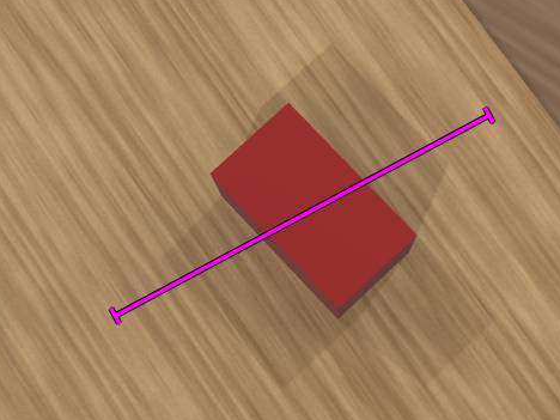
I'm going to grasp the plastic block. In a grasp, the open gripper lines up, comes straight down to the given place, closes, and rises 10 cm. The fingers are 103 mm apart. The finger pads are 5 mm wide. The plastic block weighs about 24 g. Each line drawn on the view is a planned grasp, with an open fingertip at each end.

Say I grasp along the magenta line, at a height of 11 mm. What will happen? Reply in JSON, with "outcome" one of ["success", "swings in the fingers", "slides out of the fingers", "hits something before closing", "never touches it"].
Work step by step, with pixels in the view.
Open fingertips: (115, 315) and (489, 115)
Way in: clear.
The fingers overlap it by 15 mm from their tips.
Width at the pads: 26 mm
Once gripped, the pads press on it about 15° from head-on.
Weight: about 24 g
Center of mass: (314, 214), 2 mm horizontally from the middle of where it's gripped
The pads can hold that.
Answer: {"outcome": "success"}
